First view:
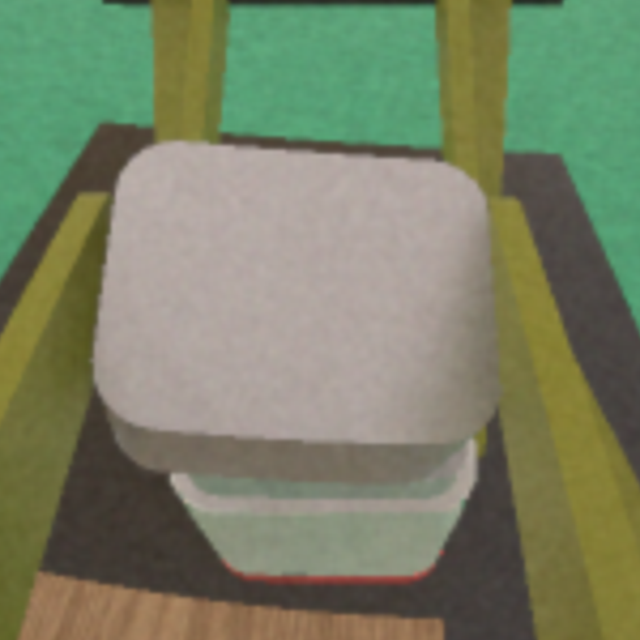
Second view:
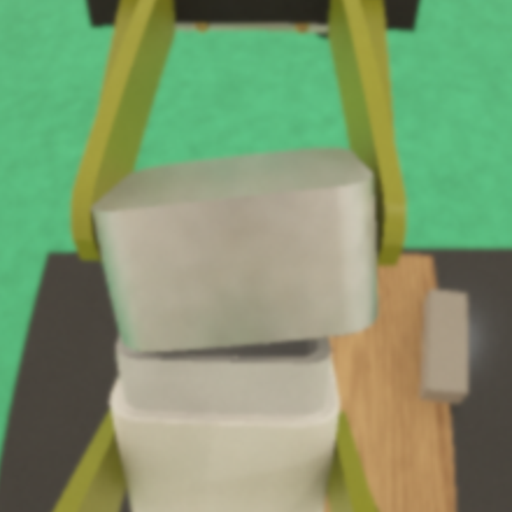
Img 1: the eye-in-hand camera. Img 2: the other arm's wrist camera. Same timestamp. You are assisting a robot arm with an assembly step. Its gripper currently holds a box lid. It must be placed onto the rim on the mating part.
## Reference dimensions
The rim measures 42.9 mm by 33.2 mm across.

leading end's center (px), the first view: [286, 352]
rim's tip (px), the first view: [321, 376]
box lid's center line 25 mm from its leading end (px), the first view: [301, 291]
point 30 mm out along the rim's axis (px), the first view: [316, 294]
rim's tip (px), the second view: [226, 317]
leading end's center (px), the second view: [249, 298]
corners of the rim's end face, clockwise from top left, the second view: [144, 281], [318, 284], [334, 363], [110, 357]
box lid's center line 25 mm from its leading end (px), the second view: [234, 180]
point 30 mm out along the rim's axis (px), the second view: [225, 182]
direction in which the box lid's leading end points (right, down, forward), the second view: [0.11, 0.92, 0.37]
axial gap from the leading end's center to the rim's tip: 5.8 mm
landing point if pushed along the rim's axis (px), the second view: [249, 322]
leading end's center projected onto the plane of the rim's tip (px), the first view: [288, 366]
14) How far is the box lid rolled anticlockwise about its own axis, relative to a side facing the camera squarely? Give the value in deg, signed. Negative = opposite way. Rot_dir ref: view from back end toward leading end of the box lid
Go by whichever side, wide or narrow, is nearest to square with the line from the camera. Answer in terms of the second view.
-5
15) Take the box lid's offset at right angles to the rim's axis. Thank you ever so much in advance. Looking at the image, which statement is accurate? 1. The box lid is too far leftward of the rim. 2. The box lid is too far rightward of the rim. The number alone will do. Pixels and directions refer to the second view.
2
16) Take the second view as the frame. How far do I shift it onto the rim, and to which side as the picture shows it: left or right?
4.9 mm to the left
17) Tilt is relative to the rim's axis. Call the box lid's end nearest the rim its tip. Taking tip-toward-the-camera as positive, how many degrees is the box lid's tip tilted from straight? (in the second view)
4 degrees
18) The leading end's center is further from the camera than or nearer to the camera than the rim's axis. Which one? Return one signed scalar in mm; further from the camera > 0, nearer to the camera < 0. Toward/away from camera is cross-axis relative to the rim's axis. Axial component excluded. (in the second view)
-1.8
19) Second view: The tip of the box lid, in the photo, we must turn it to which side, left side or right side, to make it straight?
left
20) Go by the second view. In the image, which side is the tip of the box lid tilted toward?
Right
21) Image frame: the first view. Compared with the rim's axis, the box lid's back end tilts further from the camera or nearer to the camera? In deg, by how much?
nearer, 4°
